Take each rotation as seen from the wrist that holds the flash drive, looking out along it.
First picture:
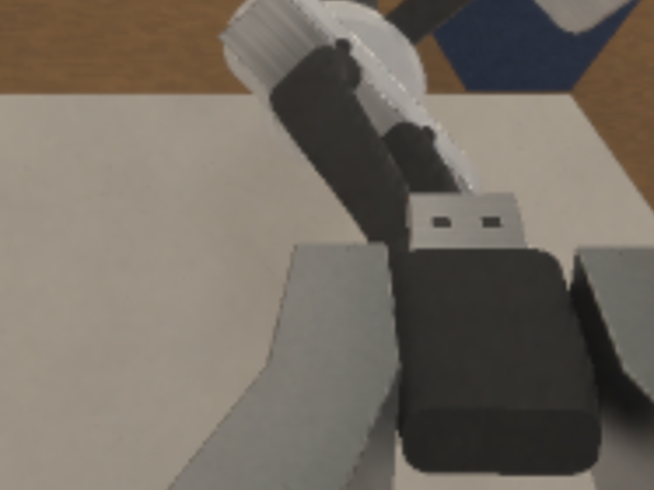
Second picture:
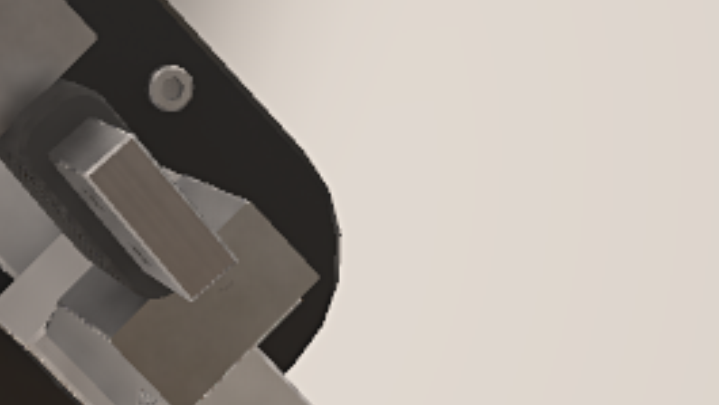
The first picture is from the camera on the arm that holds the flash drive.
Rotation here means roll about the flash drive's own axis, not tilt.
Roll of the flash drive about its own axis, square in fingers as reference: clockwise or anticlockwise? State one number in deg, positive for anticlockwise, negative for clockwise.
3
